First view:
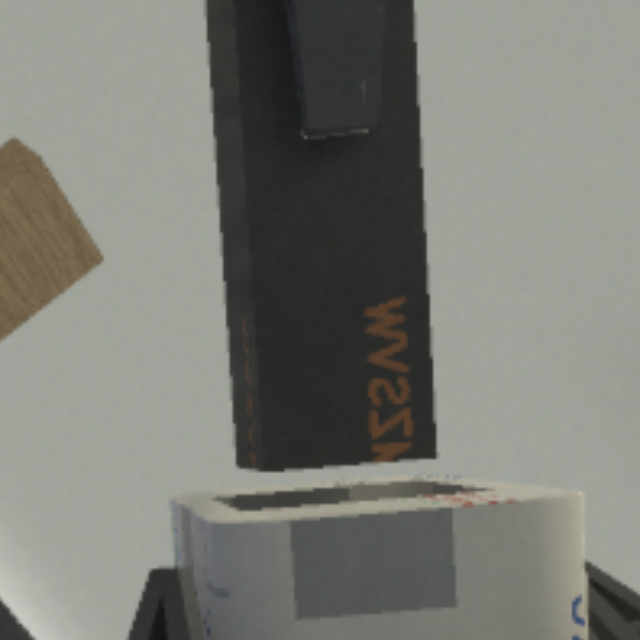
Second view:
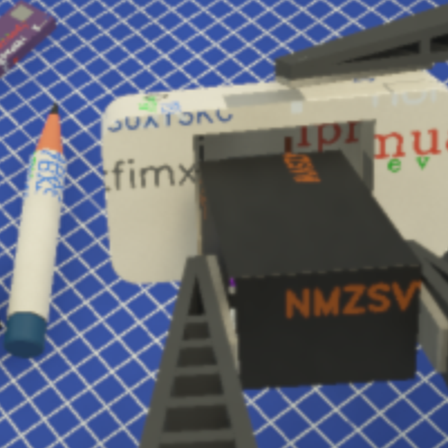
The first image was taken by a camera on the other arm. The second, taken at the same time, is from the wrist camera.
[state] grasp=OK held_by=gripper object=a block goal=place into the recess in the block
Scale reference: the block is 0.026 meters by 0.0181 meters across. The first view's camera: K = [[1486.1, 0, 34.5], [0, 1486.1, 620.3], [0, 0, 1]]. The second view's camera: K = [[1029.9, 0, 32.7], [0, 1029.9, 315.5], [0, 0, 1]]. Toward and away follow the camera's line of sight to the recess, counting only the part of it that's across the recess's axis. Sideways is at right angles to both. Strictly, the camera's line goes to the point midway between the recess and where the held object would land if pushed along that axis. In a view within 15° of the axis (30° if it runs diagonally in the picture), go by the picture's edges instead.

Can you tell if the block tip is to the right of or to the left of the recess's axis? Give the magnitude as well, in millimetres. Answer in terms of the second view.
3.1 mm left
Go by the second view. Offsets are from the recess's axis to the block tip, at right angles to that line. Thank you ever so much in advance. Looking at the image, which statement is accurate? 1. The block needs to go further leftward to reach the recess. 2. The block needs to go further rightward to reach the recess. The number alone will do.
2
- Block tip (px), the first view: (329, 463)
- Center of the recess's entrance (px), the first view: (338, 494)
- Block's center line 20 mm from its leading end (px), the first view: (318, 284)
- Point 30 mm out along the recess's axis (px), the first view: (322, 219)
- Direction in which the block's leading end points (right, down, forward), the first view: [0.08, 0.99, 0.12]
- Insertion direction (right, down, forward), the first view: [0.08, 0.99, 0.12]
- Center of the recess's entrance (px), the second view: (283, 192)
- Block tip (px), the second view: (269, 201)
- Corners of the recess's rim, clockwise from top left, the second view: (192, 135), (375, 118), (371, 247), (197, 260)
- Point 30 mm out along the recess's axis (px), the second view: (311, 251)
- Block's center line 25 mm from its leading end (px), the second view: (290, 251)
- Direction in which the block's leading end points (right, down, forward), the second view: [0.06, -0.43, 0.90]
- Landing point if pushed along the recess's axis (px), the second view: (266, 195)
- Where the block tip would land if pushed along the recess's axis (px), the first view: (330, 493)
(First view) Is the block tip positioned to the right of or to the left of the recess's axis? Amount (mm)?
0.9 mm left
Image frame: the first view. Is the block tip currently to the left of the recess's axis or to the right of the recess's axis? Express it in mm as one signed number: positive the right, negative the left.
-0.9
